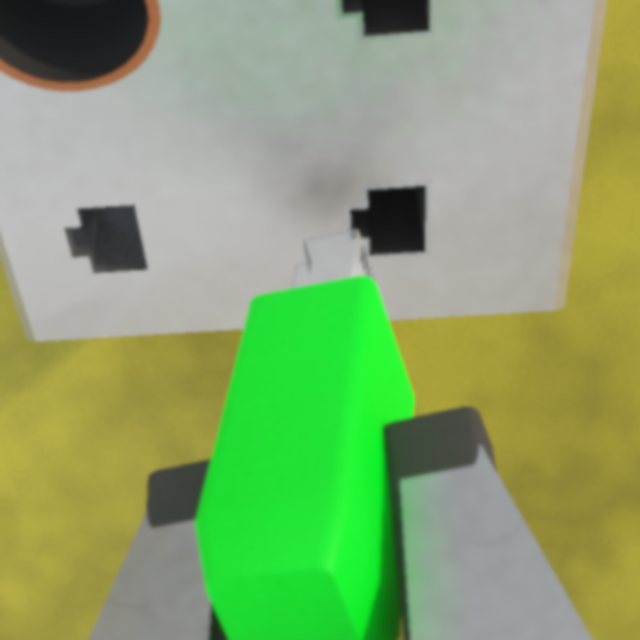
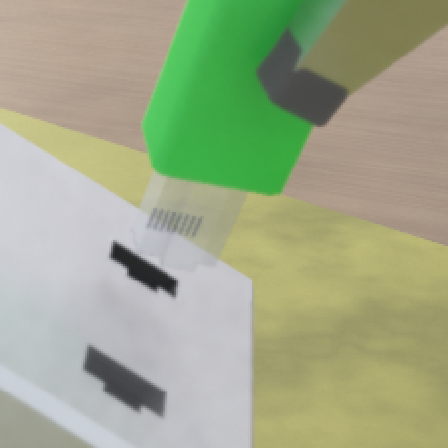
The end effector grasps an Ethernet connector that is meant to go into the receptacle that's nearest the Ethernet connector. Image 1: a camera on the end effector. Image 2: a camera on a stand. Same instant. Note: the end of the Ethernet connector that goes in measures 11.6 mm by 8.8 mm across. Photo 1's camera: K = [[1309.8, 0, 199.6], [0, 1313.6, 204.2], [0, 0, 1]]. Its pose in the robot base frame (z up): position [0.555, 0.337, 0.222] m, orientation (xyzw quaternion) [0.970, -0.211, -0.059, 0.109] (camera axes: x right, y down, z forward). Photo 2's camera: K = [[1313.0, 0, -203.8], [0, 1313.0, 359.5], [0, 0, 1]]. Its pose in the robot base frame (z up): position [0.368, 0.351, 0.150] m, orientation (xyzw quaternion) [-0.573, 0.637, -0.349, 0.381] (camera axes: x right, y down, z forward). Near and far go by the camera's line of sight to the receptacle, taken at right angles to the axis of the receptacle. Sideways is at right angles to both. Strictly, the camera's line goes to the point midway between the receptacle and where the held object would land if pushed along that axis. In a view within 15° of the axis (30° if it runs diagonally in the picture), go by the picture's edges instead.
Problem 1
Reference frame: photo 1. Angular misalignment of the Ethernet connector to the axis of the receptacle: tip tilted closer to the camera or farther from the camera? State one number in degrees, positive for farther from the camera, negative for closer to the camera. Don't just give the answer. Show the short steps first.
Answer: If it were straight, the Ethernet connector would be seen about 49° from end-on
It's seen about 34° from end-on
Its rear end leans 49 - 34 = 15° closer to the camera, so its tip points farther from the camera
Final answer: 15

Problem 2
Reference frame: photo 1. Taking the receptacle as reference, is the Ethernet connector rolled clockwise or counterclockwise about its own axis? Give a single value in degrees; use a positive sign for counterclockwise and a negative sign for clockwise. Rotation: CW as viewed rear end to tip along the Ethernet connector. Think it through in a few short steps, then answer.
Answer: Across its tip, its midline runs from [309, 279] to [380, 266]
Matched to the receptacle, that would run from [308, 271] to [381, 274]
So it's rolled about 15° counterclockwise
Final answer: 15

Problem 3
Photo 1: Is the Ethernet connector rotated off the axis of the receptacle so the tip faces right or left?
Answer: Right
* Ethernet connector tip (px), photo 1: [344, 273]
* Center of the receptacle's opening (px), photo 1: [397, 221]
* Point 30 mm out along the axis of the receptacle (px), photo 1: [422, 424]
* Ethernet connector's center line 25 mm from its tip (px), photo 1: [324, 407]
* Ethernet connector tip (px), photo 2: [172, 247]
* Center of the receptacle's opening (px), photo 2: [144, 269]
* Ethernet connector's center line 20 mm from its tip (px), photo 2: [222, 129]
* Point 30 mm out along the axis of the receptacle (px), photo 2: [268, 110]
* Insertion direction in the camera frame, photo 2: [-0.44, 0.71, 0.55]
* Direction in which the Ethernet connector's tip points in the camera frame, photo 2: [-0.16, 0.75, 0.64]
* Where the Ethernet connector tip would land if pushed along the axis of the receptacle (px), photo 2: [140, 288]
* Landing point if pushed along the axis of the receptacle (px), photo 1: [340, 224]
